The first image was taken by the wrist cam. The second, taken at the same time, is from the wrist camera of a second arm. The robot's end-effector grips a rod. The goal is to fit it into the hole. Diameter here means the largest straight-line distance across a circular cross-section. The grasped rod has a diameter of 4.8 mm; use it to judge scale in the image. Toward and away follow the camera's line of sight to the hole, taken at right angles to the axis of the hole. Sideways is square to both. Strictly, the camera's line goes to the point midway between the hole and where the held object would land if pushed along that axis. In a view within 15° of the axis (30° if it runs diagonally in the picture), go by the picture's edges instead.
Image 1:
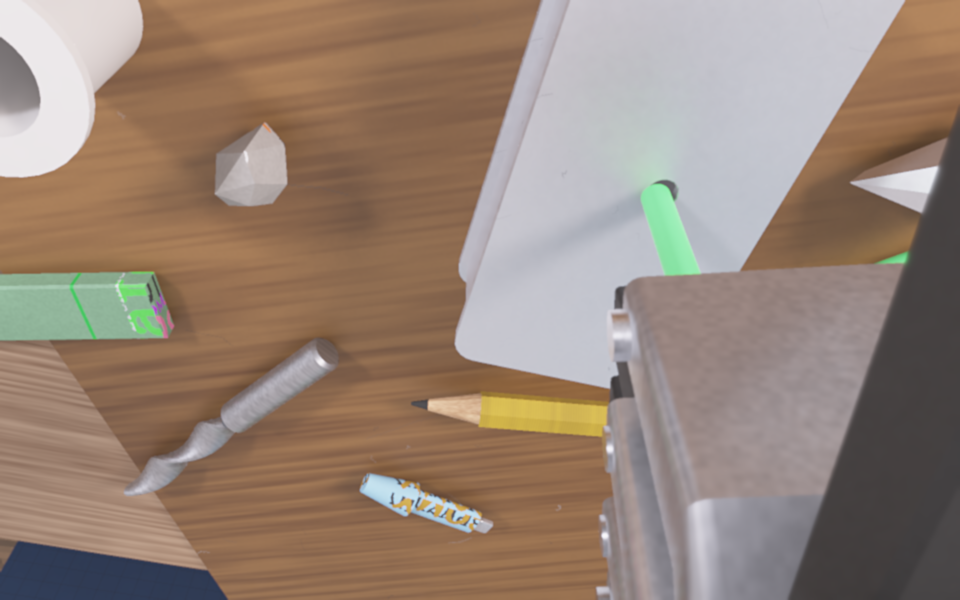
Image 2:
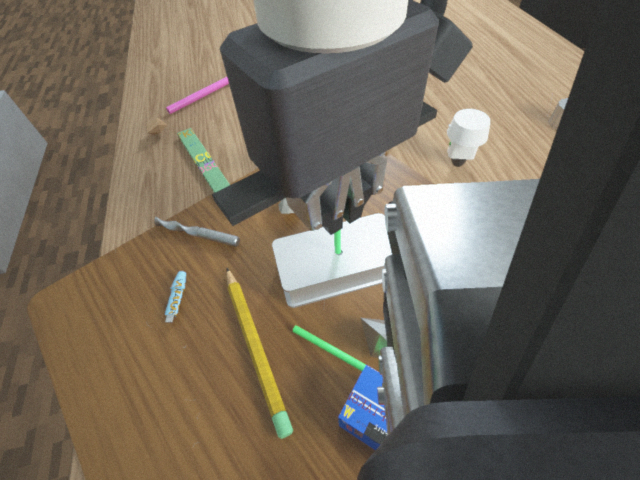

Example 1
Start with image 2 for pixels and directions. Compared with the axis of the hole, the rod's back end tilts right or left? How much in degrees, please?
0°
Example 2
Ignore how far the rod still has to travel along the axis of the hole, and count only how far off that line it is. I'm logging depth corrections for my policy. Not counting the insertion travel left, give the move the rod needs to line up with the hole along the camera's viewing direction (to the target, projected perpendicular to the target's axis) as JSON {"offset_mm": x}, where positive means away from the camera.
{"offset_mm": -1}
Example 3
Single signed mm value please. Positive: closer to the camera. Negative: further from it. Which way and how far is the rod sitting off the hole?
-1
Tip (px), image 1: [655, 196]
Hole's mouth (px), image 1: [662, 194]
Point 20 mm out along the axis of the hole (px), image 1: [687, 264]
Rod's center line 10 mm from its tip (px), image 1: [666, 229]
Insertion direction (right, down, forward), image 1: [0.01, -0.62, 0.78]
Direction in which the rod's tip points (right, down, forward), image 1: [0.01, -0.62, 0.78]
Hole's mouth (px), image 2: [339, 252]
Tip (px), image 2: [337, 251]
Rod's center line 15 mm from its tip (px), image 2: [337, 239]
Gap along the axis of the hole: 0 mm
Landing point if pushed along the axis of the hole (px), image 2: [337, 251]
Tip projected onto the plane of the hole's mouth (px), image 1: [655, 196]
